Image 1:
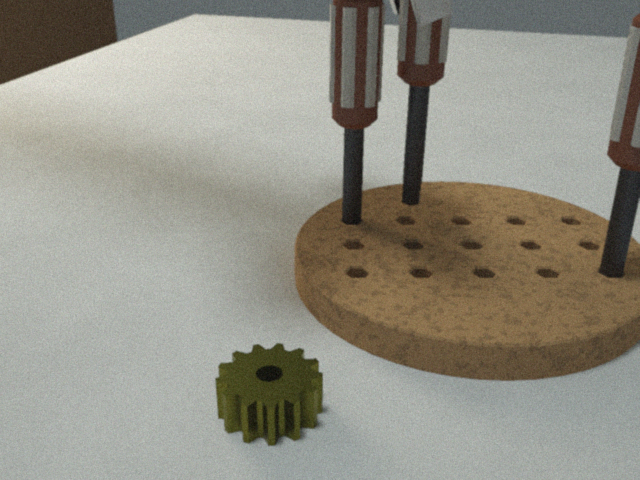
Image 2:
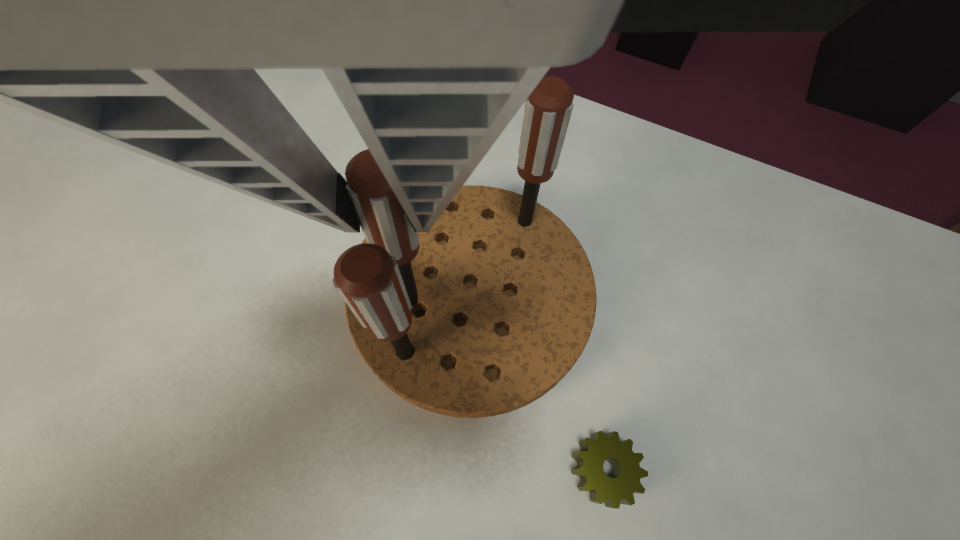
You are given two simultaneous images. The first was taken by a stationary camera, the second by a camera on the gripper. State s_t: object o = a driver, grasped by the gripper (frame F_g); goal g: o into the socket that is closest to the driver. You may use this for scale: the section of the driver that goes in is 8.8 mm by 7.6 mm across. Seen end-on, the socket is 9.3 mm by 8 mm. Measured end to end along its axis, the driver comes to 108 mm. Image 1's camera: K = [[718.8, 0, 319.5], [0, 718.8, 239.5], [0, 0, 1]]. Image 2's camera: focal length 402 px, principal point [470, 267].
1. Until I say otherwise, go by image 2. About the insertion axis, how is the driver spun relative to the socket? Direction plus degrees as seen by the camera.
CCW 14°

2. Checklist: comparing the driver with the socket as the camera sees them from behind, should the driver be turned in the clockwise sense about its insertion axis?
Yes

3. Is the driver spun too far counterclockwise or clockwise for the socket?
Counterclockwise

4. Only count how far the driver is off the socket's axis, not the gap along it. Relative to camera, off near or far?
Far

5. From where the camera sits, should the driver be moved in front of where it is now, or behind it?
in front

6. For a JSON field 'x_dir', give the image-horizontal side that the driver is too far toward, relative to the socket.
left
